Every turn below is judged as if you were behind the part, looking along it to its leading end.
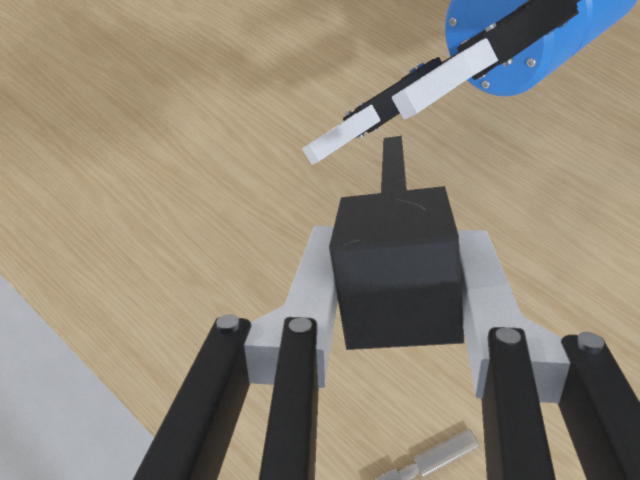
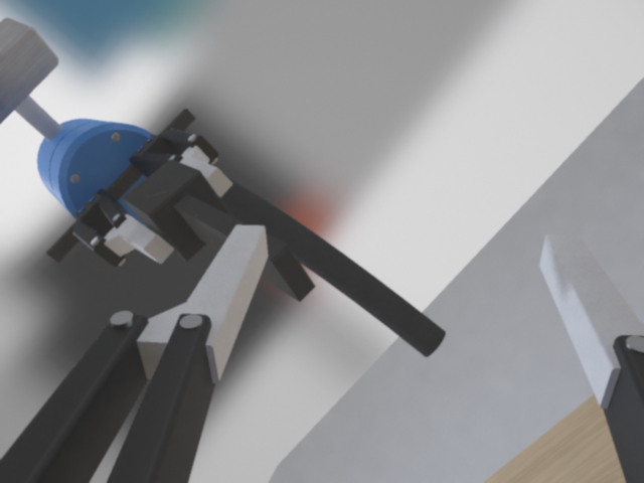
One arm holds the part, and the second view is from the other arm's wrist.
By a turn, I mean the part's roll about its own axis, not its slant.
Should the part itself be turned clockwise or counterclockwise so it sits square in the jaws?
clockwise
